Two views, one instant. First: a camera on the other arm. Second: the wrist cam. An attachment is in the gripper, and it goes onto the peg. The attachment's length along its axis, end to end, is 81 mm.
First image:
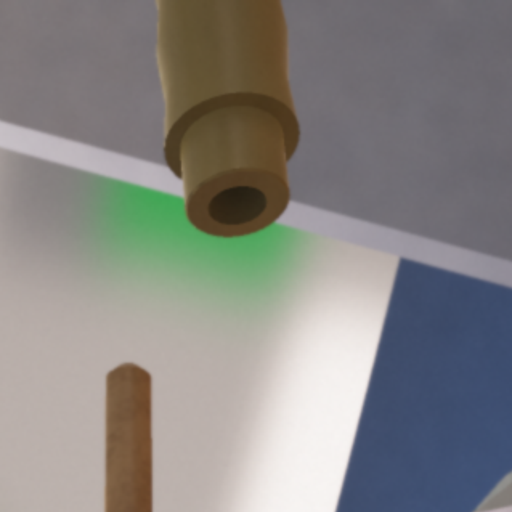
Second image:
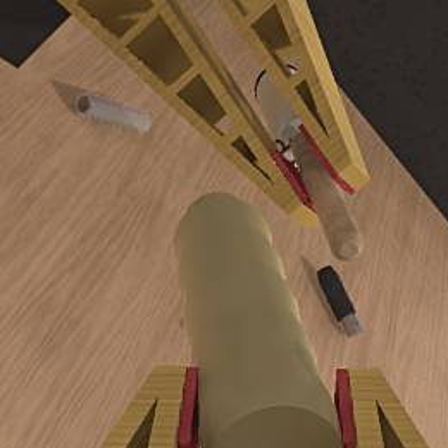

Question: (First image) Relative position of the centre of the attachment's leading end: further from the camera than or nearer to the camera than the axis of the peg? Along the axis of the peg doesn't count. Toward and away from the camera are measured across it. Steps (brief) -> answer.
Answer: The first image: leading end at (237, 206), peg at (128, 369)
The second image: leading end at (218, 226), peg at (349, 249)
Let g be the gap along the axis, d the offset away from the first image's camera, and s the offset to the right in the first image
s ≈ 16.3 mm
In the first image it looks 21.3 mm out along the axis: 0.85 g - 0.52 d + 0.03 s = 21.3
In the second image it looks -14.7 mm out along the axis: 0.5 g + 0.84 d + 0.18 s = -14.7
Solving: g = 8.5 mm, d = -26.1 mm
So: Nearer
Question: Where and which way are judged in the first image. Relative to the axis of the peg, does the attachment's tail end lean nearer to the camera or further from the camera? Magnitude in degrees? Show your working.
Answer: Leading end at (237, 206)
30 mm back along its center line: (219, 23)
If it were straight, that would be at (229, 35)
The difference has a component of 13.5 px nearer to the camera
At about 6.3 px/mm, that's 13.5 / 6.3 = 2.1 mm
Its tail end leans asin(2.1 / 30) = 4° that way, so its leading end points further from the camera
So: 4 deg nearer
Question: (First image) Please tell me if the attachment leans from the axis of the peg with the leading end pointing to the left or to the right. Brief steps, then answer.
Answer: Leading end at (237, 206)
30 mm back along its center line: (219, 23)
If it were straight, that would be at (229, 35)
The difference has a component of 10.7 px to the left
At about 7.02 px/mm, that's 10.7 / 7.02 = 1.5 mm
Its tail end leans asin(1.5 / 30) = 3° that way, so its leading end points to the right
So: Right
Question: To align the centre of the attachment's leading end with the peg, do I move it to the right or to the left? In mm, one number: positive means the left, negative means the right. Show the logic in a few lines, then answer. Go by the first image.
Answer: Leading end at (237, 206), peg at (128, 369)
Gap along the axis ≈ 8.4 mm
Pushed straight on, it lands at (239, 258)
Its miss has a component of 112.2 px to the right
Scale that way ≈ 6.88 px/mm
Offset = 112.2 / 6.88 = 16.3 mm
So: 16.3
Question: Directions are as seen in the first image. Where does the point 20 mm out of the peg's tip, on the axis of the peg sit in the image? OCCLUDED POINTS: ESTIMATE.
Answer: (128, 264)
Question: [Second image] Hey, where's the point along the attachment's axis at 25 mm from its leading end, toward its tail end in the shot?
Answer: (231, 279)
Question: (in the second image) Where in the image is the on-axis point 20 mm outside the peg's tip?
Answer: (370, 297)
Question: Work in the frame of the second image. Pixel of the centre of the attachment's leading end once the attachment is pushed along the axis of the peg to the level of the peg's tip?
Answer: (214, 207)
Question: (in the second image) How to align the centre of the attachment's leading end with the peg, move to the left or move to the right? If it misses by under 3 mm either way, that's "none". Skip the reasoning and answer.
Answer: Right
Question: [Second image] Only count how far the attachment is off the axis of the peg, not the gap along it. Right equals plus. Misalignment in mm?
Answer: -23.8 mm
